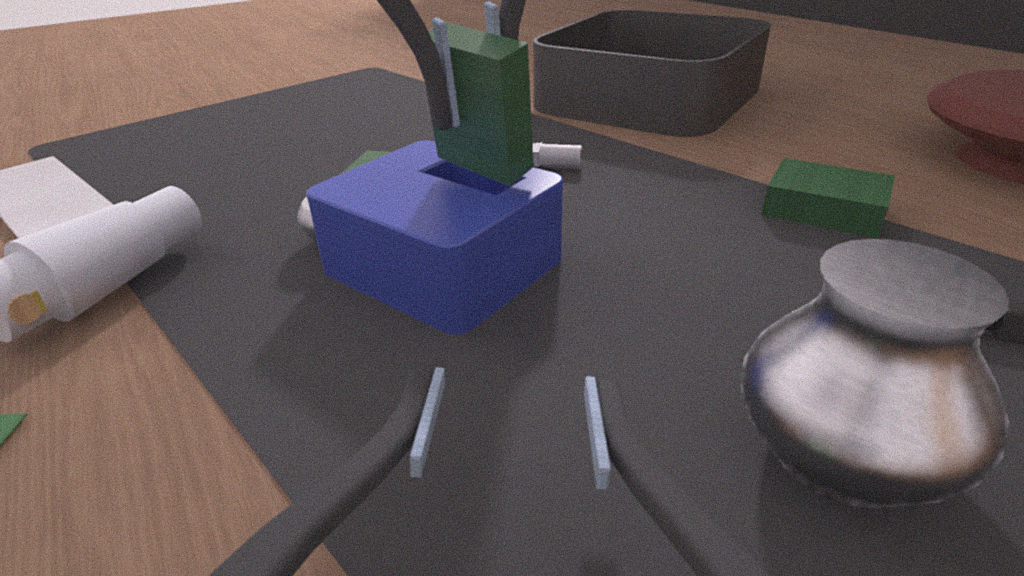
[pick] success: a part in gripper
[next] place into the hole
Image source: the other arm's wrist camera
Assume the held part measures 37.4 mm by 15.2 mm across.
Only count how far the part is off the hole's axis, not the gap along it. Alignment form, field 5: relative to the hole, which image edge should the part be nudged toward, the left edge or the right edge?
Left edge
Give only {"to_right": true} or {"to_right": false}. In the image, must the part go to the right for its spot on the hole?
{"to_right": false}
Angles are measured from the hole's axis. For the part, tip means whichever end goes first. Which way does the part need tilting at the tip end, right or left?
Left
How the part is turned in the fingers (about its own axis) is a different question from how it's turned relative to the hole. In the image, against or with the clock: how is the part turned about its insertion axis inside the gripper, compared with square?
against the clock
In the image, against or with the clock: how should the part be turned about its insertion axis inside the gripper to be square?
with the clock
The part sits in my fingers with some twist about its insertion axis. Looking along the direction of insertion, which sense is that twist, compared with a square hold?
Counterclockwise
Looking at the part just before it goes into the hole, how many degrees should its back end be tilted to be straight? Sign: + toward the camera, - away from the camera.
-11°
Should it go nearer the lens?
No
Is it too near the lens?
Yes
